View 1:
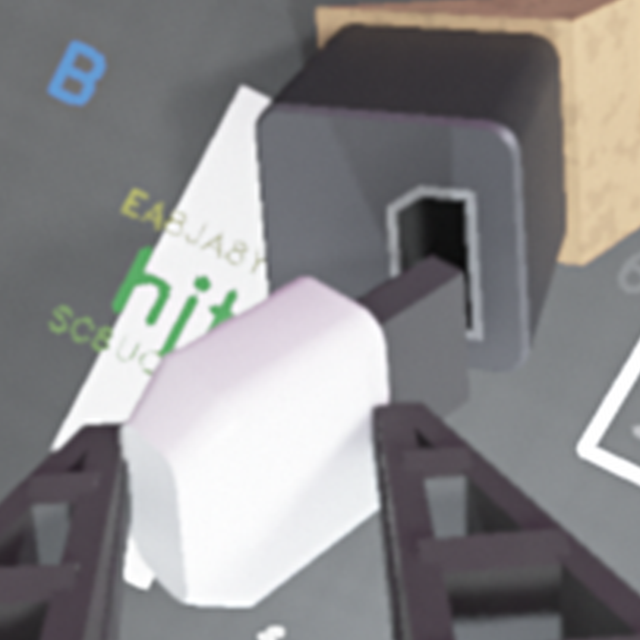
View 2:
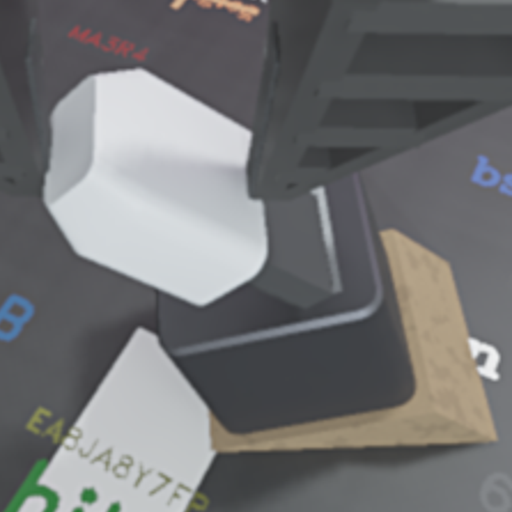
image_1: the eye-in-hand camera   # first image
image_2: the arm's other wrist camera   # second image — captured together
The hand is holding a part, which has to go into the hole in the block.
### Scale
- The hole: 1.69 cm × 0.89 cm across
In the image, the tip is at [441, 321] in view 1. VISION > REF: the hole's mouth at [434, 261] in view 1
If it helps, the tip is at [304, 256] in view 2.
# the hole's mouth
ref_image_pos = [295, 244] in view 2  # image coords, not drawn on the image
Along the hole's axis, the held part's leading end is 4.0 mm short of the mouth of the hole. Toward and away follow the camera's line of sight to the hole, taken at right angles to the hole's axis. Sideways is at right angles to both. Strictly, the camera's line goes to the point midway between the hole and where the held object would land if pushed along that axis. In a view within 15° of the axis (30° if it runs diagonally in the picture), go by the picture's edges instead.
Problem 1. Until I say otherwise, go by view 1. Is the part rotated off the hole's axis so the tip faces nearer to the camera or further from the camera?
Nearer

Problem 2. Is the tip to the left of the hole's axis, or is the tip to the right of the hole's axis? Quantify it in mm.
Right, 3.7 mm

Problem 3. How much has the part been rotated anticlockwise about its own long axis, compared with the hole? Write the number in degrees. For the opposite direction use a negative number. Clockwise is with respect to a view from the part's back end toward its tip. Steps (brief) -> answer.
Across its tip, its midline runs from [438, 258] to [445, 382]
Matched to the hole, that would run from [437, 257] to [446, 383]
So it's rolled about 1° clockwise
Final answer: -1

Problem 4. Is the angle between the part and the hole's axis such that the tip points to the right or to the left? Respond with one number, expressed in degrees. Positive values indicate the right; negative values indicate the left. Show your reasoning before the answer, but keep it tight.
Tip at [441, 321]
30 mm back along its center line: [242, 454]
If it were straight, that would be at [364, 497]
The difference has a component of 131.8 px to the left
At about 10.42 px/mm, that's 131.8 / 10.42 = 12.6 mm
Its back end leans asin(12.6 / 30) = 25° that way, so its tip points to the right
Final answer: +25

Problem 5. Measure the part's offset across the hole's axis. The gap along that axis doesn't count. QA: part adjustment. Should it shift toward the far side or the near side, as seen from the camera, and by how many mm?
Near side, 3.9 mm
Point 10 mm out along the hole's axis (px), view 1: [411, 307]
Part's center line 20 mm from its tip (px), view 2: [200, 204]
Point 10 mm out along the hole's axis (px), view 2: [277, 206]
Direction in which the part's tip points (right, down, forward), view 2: [0.77, 0.39, 0.51]
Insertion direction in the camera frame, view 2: [0.37, 0.61, 0.71]
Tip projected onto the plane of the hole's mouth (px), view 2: [311, 271]
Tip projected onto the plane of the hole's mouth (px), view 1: [450, 302]
